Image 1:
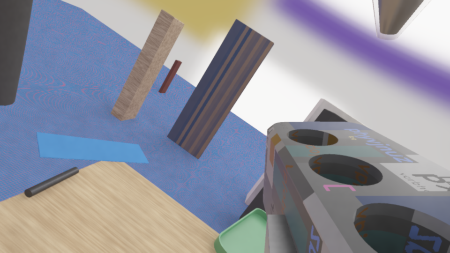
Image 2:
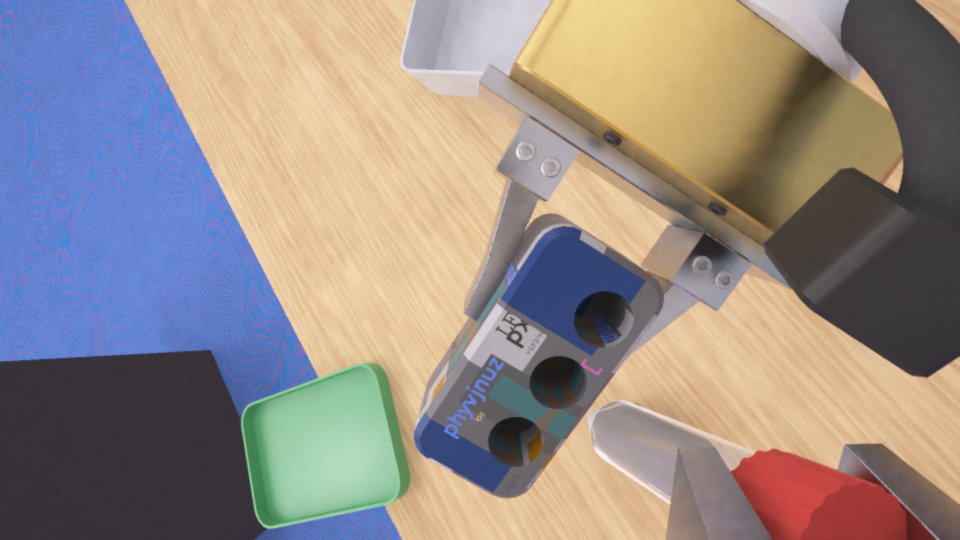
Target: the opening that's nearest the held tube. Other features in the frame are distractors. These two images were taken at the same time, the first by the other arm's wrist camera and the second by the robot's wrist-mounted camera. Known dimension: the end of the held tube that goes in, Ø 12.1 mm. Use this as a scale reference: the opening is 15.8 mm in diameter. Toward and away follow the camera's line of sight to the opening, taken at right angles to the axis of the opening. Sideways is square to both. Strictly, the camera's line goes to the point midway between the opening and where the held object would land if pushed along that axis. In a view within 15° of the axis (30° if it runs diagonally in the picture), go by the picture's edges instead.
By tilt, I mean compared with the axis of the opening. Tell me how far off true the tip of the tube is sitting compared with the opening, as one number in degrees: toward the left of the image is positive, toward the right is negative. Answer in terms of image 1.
7°

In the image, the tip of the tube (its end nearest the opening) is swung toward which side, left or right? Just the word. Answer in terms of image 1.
left

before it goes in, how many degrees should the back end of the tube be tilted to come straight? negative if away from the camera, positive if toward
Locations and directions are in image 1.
-20°

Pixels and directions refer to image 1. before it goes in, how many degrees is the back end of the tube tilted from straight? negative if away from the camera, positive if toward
+20°

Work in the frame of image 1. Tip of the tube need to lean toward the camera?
Yes

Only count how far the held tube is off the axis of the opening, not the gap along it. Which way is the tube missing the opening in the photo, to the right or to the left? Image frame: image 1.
It's missing it to the right.

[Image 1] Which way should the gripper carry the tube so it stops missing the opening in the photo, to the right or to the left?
It should carry it to the left.

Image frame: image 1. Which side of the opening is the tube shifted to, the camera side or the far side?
The camera side, 5.7 mm.

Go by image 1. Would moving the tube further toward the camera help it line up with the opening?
No
